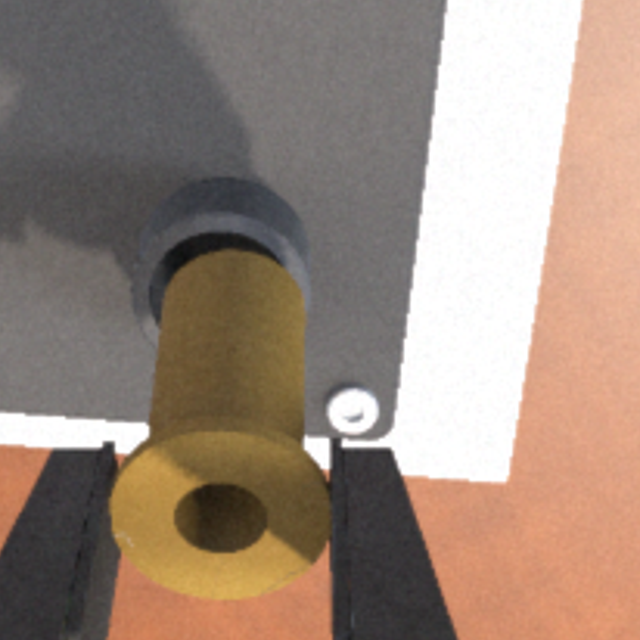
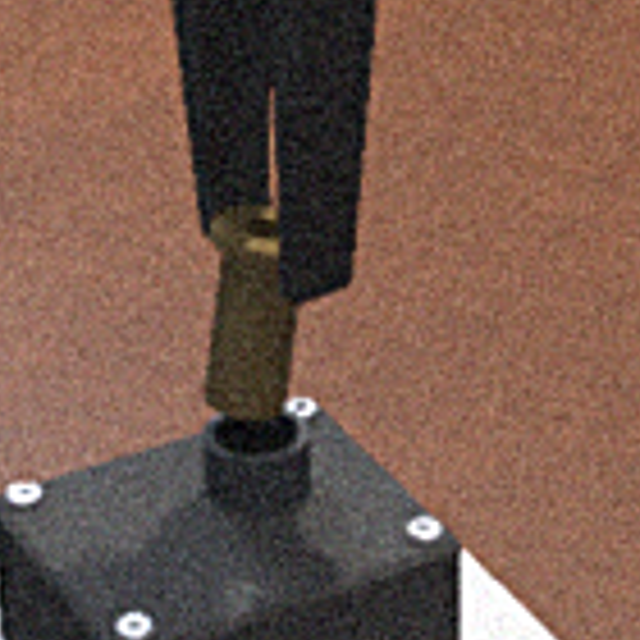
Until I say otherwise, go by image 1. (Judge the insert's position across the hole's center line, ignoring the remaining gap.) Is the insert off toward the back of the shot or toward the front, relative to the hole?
Toward the front
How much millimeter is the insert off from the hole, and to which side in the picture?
1.6 mm to the right
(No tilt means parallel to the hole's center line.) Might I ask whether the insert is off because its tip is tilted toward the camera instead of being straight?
Yes
